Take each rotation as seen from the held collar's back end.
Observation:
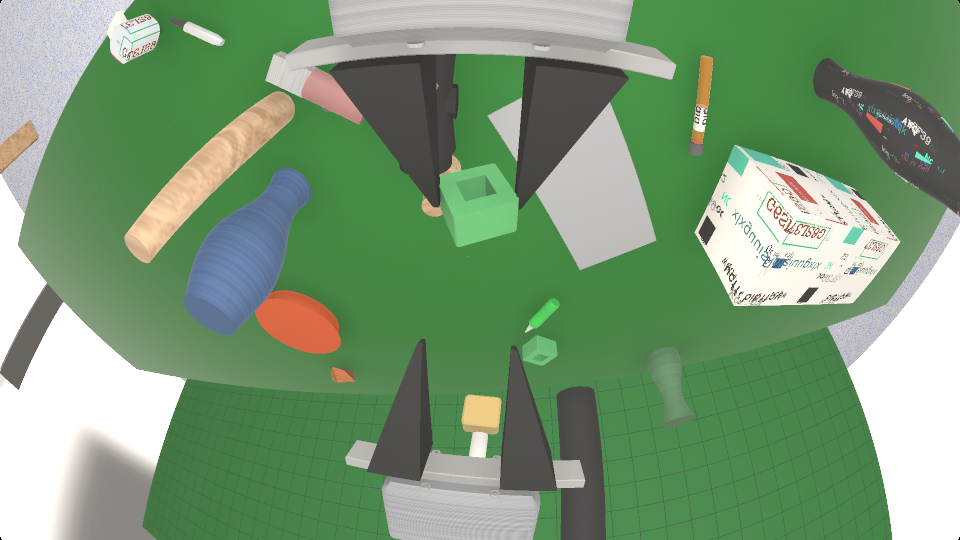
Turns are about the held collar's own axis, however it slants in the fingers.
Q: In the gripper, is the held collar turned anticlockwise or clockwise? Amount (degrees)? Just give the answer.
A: Anticlockwise, 21 degrees

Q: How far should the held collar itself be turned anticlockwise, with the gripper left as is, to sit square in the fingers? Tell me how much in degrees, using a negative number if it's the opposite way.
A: -21
